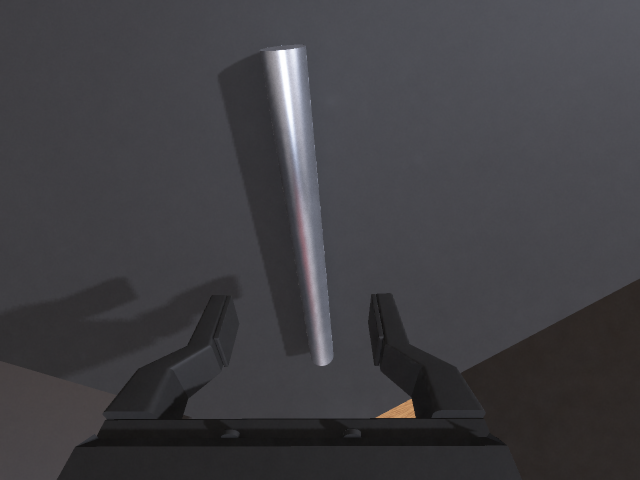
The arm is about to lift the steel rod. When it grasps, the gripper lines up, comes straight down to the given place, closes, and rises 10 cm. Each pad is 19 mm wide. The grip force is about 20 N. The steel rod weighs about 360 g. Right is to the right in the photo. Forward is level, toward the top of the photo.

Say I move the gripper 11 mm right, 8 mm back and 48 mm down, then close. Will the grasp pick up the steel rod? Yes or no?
Yes

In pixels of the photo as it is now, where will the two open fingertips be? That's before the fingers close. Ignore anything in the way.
[275, 253] and [377, 252]
